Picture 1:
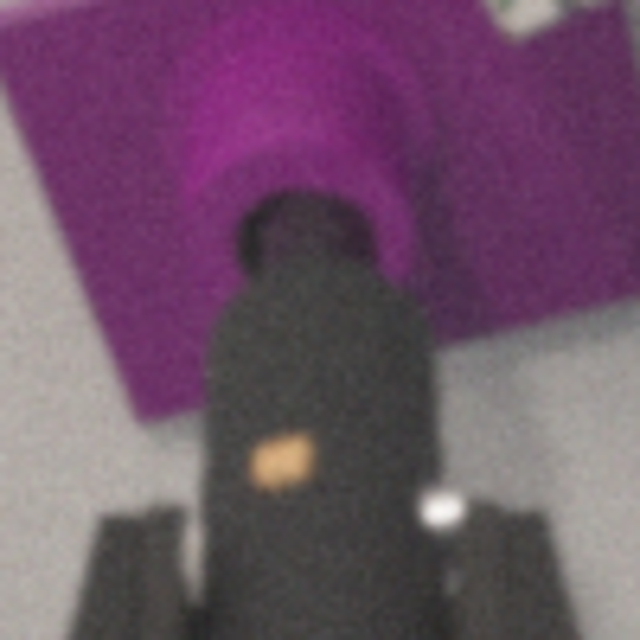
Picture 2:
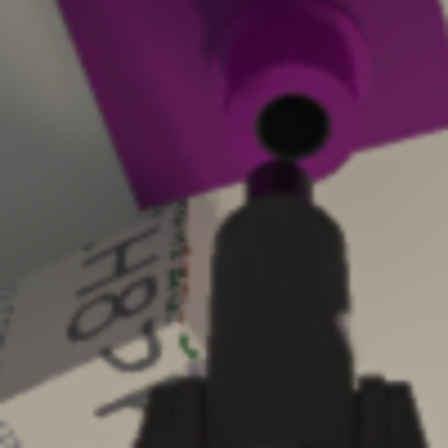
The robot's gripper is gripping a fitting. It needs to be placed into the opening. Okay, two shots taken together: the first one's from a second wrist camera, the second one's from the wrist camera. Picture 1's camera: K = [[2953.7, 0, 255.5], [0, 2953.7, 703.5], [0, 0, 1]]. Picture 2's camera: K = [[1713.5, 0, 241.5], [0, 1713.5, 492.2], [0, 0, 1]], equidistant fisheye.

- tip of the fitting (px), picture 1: (321, 241)
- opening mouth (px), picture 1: (297, 246)
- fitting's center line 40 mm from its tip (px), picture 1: (323, 601)
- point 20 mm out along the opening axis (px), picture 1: (295, 404)
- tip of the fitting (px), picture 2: (279, 187)
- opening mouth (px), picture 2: (292, 127)
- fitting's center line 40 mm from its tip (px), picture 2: (280, 390)
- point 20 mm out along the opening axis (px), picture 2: (295, 210)
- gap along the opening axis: 6.8 mm
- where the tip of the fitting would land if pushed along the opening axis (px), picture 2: (278, 160)
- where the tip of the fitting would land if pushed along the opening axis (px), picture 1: (321, 190)

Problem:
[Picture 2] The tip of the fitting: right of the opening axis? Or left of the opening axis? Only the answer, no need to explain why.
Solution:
left

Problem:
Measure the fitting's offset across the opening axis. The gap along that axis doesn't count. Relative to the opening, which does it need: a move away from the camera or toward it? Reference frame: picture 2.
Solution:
toward

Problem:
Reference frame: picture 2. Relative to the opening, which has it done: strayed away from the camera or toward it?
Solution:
away

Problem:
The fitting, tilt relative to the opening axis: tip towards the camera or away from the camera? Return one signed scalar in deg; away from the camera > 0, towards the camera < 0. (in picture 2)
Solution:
0

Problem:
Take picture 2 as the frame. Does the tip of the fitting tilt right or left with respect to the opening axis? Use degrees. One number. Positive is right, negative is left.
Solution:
0
